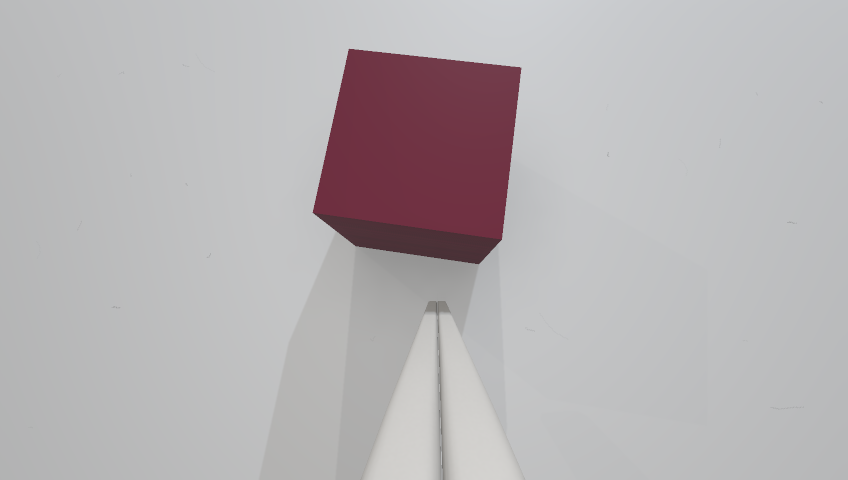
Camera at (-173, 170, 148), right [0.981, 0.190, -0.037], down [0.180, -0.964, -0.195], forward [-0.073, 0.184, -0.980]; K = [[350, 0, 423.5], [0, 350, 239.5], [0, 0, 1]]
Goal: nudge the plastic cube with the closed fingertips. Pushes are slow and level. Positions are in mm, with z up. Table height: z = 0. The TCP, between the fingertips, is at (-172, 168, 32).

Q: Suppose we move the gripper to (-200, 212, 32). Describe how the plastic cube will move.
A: It slides, and turns clockwise by about 25° (seen from above).

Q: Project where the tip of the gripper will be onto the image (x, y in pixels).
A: (382, 176)

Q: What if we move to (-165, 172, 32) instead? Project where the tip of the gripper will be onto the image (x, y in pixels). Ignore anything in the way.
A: (462, 308)

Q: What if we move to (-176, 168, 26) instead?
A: (427, 313)

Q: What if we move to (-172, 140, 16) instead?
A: (422, 395)

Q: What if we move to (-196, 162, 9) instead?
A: (375, 318)

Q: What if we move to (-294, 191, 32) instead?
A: (115, 187)

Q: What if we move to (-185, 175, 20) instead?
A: (405, 290)
